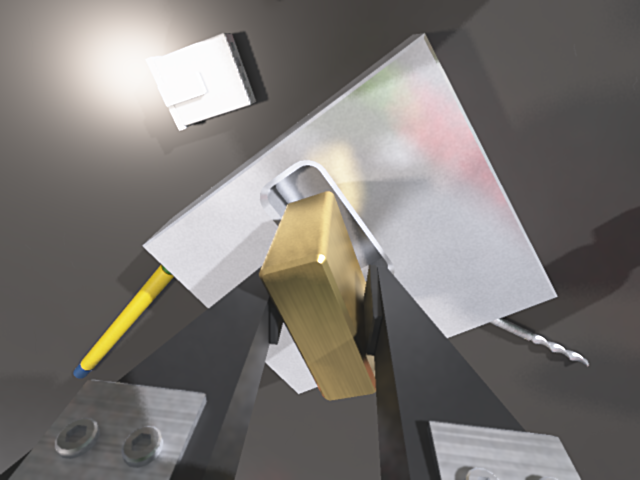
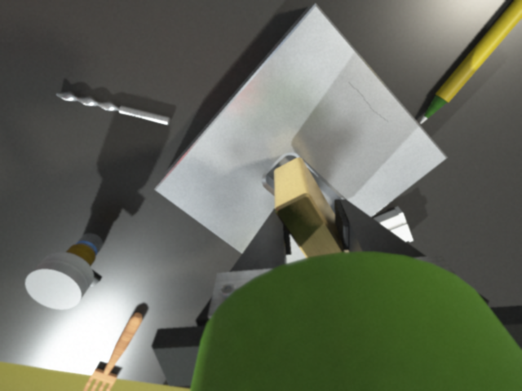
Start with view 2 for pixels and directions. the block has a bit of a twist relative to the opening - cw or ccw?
cw
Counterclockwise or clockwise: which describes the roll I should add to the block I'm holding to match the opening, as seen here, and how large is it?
Counterclockwise, 16°.
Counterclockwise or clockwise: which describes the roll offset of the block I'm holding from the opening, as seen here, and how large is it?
Clockwise, 16°.
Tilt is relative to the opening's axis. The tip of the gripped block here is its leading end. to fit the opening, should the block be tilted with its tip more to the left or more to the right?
left
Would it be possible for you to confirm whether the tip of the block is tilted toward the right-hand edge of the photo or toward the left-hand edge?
It is tilted toward the right-hand edge.
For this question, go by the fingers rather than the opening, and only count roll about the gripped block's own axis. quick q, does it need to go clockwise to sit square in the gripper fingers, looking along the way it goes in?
yes
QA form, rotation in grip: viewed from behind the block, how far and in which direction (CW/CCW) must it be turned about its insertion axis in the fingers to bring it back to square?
24° CW
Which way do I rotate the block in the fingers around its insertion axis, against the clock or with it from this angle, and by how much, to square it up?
With the clock, 24°
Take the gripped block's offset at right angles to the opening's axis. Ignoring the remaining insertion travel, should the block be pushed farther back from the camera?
Yes.
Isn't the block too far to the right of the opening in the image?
No
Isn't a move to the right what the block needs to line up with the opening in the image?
Yes
